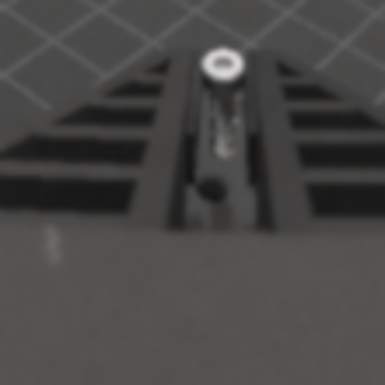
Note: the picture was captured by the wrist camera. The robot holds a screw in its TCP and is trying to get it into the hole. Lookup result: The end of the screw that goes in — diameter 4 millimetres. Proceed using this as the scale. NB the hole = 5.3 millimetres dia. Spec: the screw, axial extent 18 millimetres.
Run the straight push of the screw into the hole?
Not yet. Tilt the screw's back end 8 degrees right, pivoting on its tip. Then slide it straight in.
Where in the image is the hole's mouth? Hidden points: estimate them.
(212, 187)
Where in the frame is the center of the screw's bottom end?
(221, 149)
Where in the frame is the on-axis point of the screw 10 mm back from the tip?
(222, 104)
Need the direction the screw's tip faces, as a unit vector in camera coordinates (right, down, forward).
[-0.01, 0.81, 0.59]
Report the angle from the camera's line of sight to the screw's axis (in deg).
43
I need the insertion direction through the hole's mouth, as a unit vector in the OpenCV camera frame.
[-0.15, 0.80, 0.58]
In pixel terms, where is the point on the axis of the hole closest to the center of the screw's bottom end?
(221, 148)
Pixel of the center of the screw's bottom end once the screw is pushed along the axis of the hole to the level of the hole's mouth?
(212, 189)
